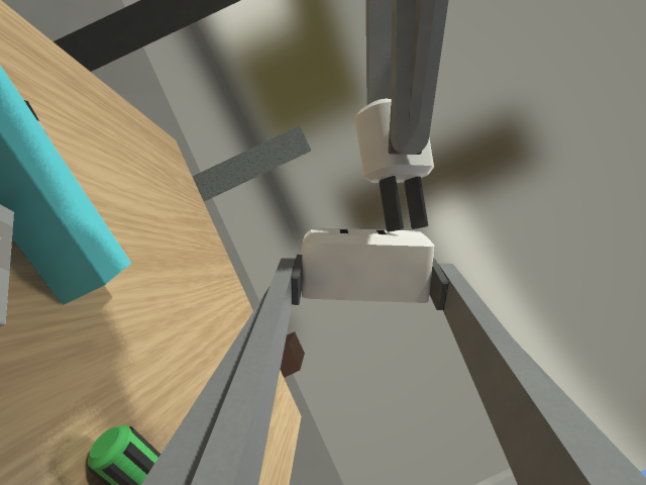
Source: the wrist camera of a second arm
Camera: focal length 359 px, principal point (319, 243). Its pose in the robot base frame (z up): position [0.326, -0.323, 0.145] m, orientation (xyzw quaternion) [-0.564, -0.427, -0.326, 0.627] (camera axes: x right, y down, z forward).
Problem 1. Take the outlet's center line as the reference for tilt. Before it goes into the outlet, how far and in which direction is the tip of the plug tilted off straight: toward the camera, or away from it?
13° toward the camera

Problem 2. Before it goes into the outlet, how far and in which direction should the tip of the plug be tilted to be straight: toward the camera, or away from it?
13° away from the camera

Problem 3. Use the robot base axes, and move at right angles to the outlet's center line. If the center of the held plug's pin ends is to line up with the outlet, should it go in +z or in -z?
-z

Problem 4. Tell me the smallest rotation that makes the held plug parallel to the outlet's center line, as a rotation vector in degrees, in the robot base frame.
[3, 10, 14]

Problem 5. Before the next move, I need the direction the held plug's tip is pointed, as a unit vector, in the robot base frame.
[0.95, 0.12, -0.29]

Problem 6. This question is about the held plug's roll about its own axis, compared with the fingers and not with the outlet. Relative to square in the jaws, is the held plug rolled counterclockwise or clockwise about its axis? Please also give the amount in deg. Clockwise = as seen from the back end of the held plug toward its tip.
33° counterclockwise

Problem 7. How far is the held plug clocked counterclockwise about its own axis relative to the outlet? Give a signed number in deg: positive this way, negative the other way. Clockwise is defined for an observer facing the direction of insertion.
39
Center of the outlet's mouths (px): (362, 231)
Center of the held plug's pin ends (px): (407, 229)
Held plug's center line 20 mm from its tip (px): (398, 171)
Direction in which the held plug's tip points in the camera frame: [0.15, 0.99, -0.04]
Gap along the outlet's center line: 1.1 mm
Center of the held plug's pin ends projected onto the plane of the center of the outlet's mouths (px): (407, 232)
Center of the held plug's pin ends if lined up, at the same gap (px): (362, 228)
